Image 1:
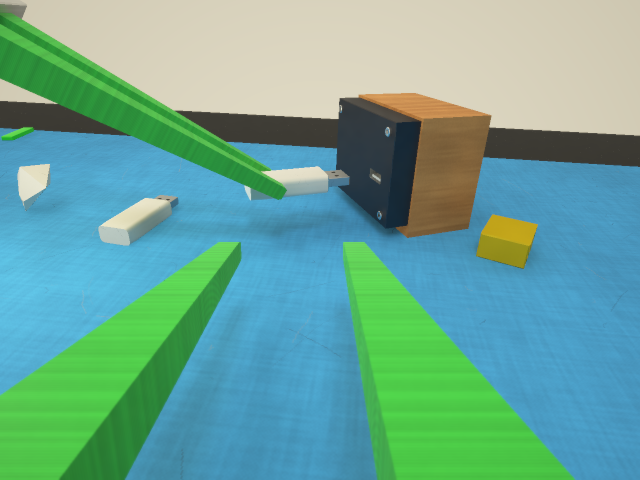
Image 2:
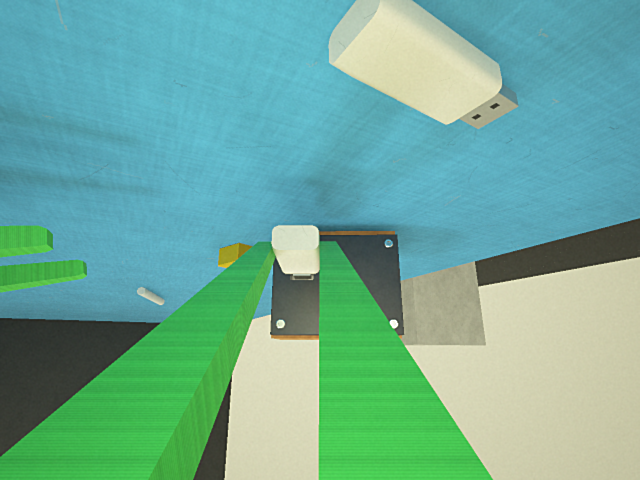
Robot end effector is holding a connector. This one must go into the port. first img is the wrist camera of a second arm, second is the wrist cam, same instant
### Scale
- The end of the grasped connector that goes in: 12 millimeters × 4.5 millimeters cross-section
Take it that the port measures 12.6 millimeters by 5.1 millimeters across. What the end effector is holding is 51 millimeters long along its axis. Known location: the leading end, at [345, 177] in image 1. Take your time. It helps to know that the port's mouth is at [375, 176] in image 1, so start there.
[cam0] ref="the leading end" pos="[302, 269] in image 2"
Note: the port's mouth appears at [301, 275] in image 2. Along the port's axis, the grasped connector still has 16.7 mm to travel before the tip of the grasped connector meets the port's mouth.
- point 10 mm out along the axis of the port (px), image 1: [357, 177]
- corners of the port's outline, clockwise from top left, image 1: [370, 167], [381, 175], [380, 184], [369, 177]
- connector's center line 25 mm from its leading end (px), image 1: [298, 181]
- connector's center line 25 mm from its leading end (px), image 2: [299, 256]
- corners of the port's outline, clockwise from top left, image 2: [290, 270], [313, 270], [313, 280], [290, 280]
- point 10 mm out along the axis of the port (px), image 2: [300, 271]
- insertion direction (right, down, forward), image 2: [0.02, 0.30, 0.95]
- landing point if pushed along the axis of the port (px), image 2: [304, 276]
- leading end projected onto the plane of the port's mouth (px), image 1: [374, 174]

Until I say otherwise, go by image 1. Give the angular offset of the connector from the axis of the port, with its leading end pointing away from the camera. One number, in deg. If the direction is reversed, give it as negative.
-1

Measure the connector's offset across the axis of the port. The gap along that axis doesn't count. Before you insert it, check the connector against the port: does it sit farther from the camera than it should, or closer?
Farther

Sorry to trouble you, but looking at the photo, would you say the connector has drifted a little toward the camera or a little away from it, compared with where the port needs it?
away

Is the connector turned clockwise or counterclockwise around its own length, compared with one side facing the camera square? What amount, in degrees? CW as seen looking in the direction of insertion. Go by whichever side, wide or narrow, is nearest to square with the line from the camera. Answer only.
20 deg clockwise
